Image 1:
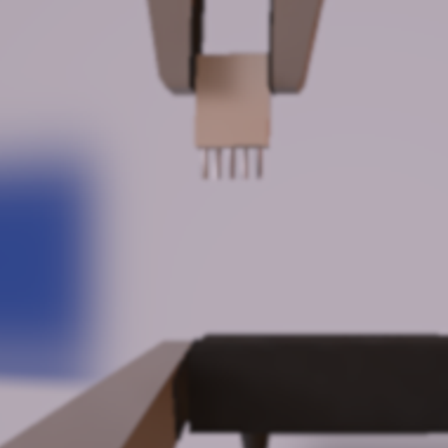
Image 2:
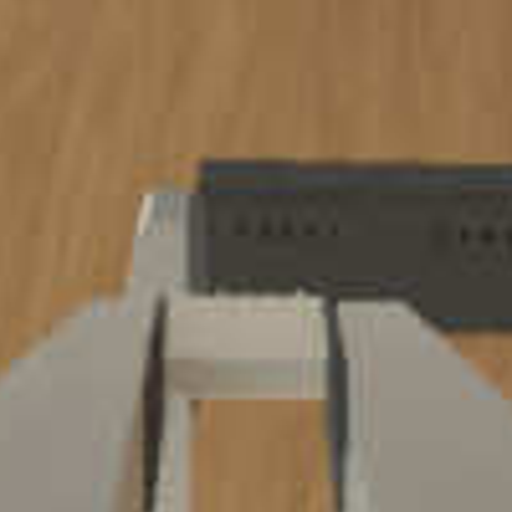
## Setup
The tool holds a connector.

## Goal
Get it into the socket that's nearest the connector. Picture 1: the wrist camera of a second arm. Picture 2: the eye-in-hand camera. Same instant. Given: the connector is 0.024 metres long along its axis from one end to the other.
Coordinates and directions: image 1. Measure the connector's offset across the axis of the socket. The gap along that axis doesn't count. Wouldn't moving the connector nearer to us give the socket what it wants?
Yes
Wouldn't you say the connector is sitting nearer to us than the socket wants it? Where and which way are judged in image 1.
No
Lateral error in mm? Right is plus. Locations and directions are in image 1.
-4 mm
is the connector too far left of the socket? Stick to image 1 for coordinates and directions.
yes
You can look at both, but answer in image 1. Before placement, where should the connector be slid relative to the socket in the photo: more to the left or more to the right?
It should be slid more to the right.
